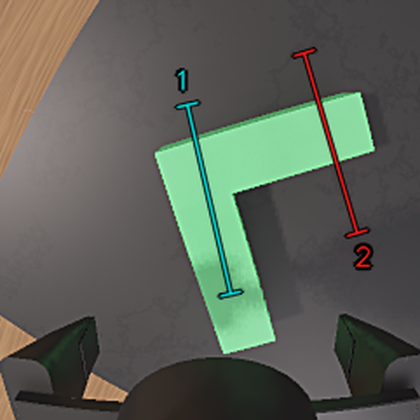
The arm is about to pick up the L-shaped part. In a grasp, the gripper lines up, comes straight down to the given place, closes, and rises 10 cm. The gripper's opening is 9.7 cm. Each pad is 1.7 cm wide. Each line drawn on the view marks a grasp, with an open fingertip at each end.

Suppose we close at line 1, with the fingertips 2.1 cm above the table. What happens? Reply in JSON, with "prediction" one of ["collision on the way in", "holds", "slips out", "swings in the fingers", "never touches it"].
{"prediction": "collision on the way in"}
